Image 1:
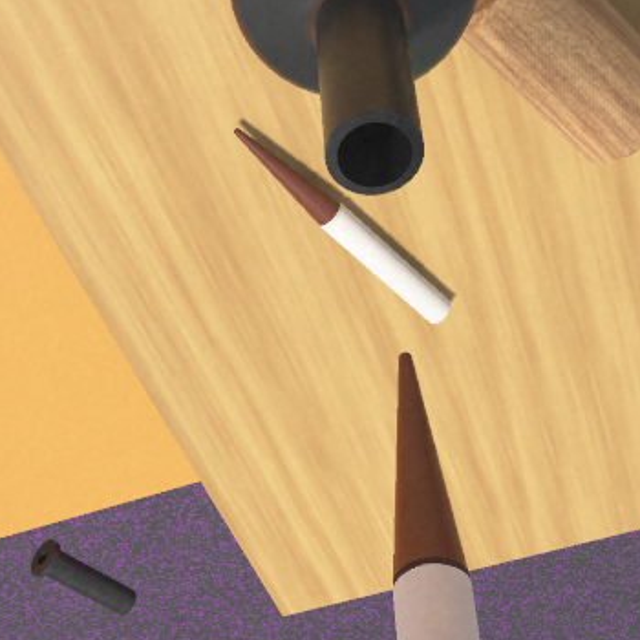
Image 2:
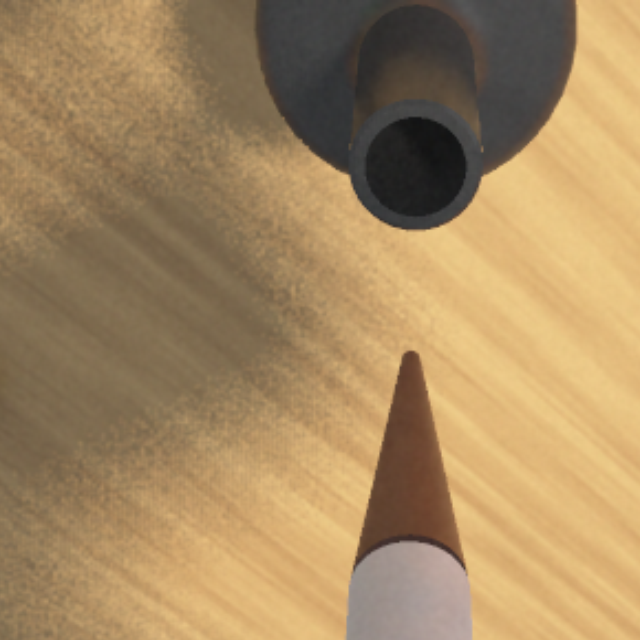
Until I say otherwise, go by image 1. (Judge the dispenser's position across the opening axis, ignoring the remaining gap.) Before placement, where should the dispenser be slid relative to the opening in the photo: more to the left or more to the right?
It should be slid more to the left.

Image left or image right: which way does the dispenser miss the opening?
Image right

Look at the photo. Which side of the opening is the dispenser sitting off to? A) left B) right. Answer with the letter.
B
